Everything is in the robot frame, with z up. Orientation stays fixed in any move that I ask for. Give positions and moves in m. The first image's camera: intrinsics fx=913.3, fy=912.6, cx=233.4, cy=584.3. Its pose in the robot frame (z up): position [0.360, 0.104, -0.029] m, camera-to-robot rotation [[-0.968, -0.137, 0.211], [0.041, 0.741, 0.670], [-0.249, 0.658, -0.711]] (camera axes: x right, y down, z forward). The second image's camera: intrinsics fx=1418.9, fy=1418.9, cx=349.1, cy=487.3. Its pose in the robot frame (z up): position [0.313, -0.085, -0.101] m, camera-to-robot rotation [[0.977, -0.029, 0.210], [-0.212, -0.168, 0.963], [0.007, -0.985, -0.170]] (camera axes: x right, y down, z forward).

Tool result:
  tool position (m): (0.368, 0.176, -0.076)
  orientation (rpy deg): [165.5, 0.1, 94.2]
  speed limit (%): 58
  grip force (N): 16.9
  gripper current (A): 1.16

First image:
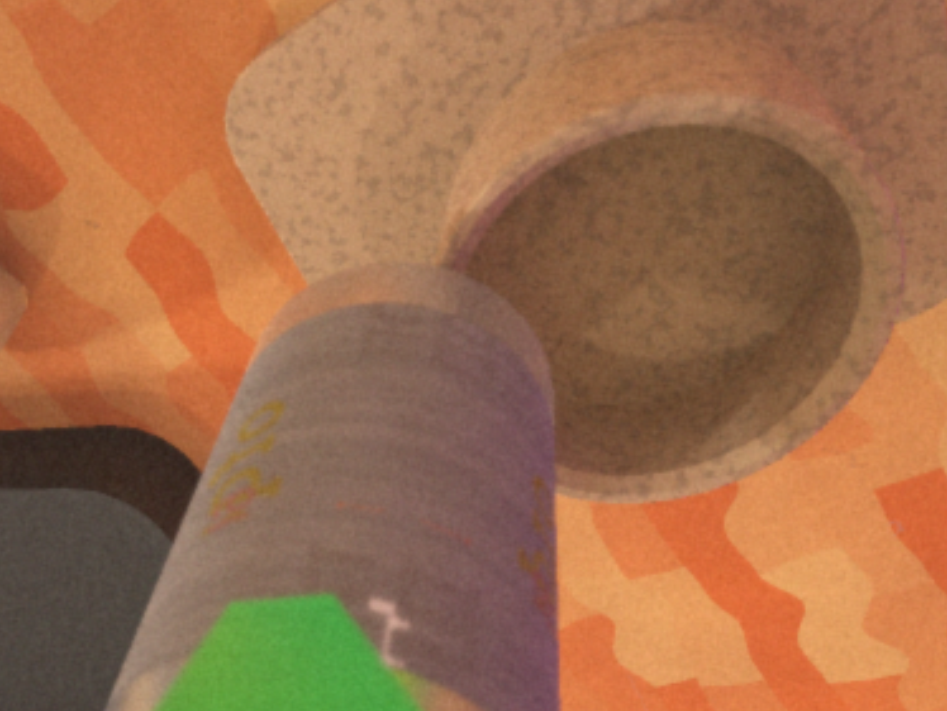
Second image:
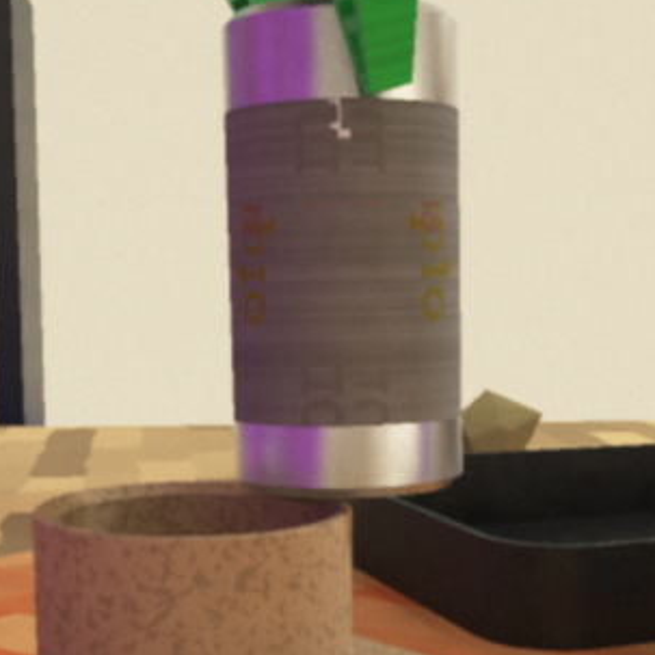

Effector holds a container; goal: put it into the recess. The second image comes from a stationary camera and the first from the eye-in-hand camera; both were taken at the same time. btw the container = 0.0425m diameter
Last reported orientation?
[165.5, 0.1, 94.2]

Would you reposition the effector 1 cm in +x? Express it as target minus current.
(0.010, 0.000, 0.000)
